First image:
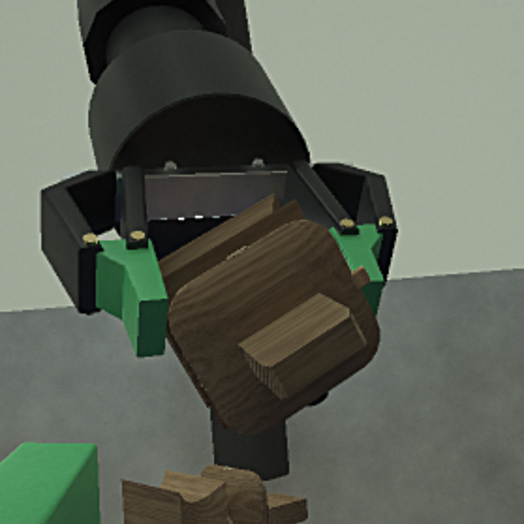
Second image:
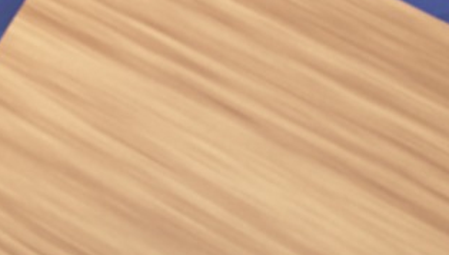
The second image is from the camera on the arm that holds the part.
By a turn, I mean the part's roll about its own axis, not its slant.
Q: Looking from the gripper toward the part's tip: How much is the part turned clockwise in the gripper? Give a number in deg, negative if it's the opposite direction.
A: 27
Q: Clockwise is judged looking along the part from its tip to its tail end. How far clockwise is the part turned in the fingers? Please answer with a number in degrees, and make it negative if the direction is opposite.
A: -27
